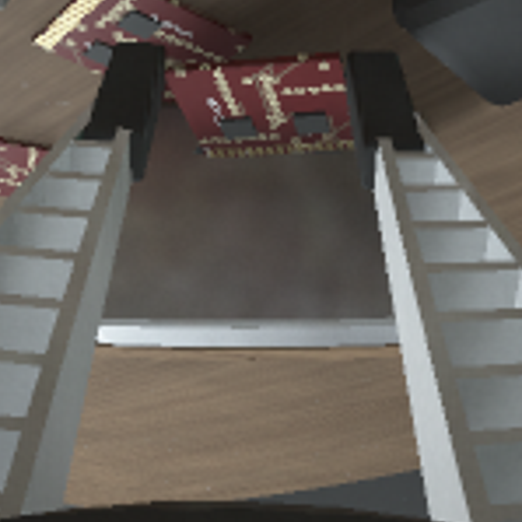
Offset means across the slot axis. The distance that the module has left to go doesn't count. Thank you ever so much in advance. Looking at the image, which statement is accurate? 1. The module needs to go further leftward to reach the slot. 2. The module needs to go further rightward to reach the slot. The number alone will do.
1

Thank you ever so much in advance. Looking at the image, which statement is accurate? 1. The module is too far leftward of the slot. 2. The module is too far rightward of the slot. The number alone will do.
2

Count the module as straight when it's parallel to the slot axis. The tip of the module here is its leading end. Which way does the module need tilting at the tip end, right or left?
Left

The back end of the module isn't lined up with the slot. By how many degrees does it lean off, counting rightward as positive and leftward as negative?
-7°

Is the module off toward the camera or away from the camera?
toward the camera

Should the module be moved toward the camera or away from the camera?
away from the camera
